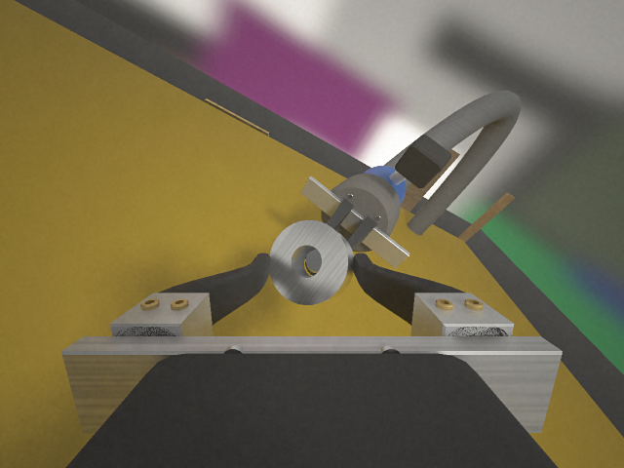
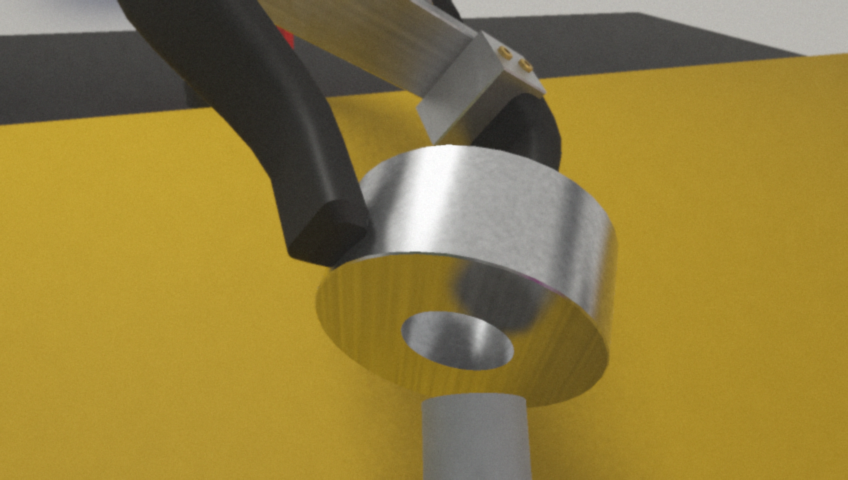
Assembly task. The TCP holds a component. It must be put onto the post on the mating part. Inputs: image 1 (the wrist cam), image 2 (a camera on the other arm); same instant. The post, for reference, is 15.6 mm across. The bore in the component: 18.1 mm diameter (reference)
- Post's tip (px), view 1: (317, 259)
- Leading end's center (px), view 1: (317, 263)
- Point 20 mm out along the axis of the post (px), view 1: (318, 257)
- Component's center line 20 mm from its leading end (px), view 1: (306, 261)
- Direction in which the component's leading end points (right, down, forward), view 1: [0.34, 0.17, 0.93]
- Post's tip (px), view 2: (473, 402)
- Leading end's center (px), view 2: (456, 342)
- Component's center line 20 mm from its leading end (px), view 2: (479, 242)
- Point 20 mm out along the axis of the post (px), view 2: (467, 276)
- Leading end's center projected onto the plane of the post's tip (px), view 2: (459, 405)
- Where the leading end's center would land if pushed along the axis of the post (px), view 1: (317, 264)
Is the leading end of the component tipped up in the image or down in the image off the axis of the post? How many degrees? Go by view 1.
0°
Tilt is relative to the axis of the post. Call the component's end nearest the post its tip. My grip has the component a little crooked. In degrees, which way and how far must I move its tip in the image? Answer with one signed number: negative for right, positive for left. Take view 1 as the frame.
20°
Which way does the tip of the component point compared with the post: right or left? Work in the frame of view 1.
Right
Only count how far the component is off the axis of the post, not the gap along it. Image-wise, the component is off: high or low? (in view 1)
Low
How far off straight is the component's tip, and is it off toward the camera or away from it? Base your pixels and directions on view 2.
15°, toward the camera
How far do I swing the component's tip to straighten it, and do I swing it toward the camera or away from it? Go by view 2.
15°, away from the camera
